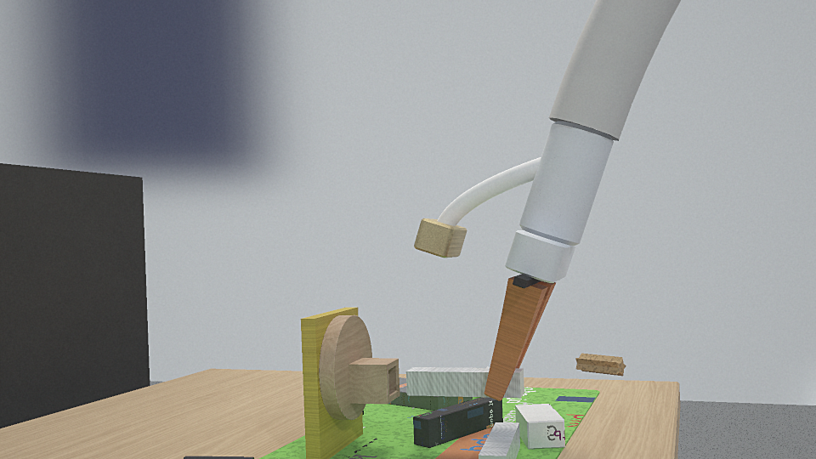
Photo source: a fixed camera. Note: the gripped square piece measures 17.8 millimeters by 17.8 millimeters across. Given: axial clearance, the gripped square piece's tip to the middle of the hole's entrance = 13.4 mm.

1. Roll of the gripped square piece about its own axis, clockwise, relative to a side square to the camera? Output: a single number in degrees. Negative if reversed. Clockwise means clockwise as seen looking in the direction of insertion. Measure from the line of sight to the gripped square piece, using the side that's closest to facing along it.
-11
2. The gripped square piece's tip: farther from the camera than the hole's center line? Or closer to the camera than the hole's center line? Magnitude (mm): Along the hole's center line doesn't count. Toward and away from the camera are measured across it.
Can't tell exactly from this view: probably between 3 mm closer and 8 mm farther. A closer look or another angle would help.
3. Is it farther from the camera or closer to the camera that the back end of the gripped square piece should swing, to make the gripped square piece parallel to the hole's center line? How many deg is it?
0°
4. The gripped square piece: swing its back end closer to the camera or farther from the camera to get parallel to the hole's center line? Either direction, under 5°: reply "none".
none
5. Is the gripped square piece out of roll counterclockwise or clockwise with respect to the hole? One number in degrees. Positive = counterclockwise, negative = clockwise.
0
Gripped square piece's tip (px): x=410, y=381
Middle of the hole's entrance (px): x=393, y=380
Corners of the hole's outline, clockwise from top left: x=388, y=370, x=396, y=366, x=397, y=390, x=389, y=395
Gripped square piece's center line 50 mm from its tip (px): x=475, y=382
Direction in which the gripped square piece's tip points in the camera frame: [-0.96, 0.04, 0.29]
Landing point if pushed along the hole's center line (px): x=393, y=380
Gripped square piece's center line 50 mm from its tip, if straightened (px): x=475, y=382
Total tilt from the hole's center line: 0°
